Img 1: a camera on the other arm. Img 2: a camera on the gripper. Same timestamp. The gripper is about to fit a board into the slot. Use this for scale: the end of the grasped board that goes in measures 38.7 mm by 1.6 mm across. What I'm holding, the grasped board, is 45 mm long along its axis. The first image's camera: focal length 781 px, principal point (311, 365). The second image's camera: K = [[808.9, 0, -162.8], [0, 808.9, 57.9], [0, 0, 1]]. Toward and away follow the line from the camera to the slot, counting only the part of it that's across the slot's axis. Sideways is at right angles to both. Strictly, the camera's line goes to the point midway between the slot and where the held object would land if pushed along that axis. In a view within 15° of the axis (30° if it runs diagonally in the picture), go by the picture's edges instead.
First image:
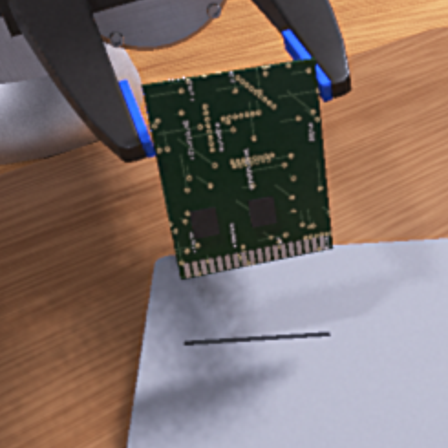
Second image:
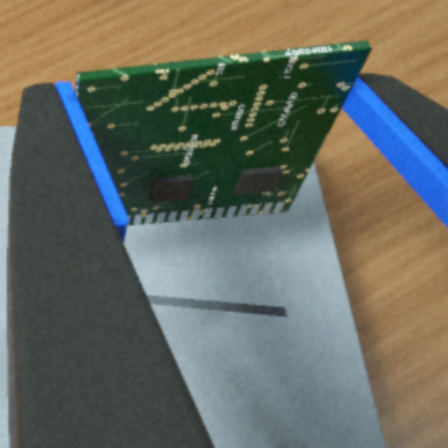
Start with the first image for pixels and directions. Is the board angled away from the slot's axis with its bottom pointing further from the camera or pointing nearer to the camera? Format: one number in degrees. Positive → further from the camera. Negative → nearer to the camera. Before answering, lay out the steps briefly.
Bottom at (258, 263)
30 mm back along its center line: (240, 141)
If it were straight, that would be at (248, 148)
The difference has a component of 9.5 px further from the camera
At about 1.86 px/mm, that's 9.5 / 1.86 = 5.1 mm
Its top leans asin(5.1 / 30) = 10° that way, so its bottom points nearer to the camera
Answer: -10
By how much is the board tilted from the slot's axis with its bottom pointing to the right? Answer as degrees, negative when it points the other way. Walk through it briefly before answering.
Bottom at (258, 263)
30 mm back along its center line: (240, 141)
If it were straight, that would be at (248, 148)
The difference has a component of 7.9 px to the left
At about 4.45 px/mm, that's 7.9 / 4.45 = 1.8 mm
Its top leans asin(1.8 / 30) = 3° that way, so its bottom points to the right
Answer: +3
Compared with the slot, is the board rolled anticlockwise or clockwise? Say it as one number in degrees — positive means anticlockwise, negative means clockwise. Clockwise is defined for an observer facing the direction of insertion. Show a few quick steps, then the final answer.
Across its bottom, its midline runs from (180, 279) to (332, 248)
Matched to the slot, that would run from (180, 272) to (335, 254)
So it's rolled about 13° anticlockwise
Answer: +13
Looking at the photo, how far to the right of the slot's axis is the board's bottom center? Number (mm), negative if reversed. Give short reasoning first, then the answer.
Bottom at (258, 263), slot at (257, 338)
Gap along the axis ≈ 24.3 mm
Pushed straight in, it lands at (264, 341)
Its miss has a component of 6.6 px to the right
Scale that way ≈ 3.74 px/mm
Offset = 6.6 / 3.74 = 1.8 mm
Answer: +1.8
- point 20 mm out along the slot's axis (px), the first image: (252, 275)
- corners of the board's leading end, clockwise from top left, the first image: (180, 278), (331, 247), (333, 249), (181, 280)
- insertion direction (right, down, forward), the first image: [0.03, 0.77, 0.64]
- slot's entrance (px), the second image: (175, 301)
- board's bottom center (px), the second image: (173, 218)
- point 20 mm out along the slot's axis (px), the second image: (182, 239)
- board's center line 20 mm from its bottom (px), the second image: (191, 158)
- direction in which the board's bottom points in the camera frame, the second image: [0.17, 0.63, 0.76]
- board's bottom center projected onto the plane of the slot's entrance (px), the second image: (165, 295)
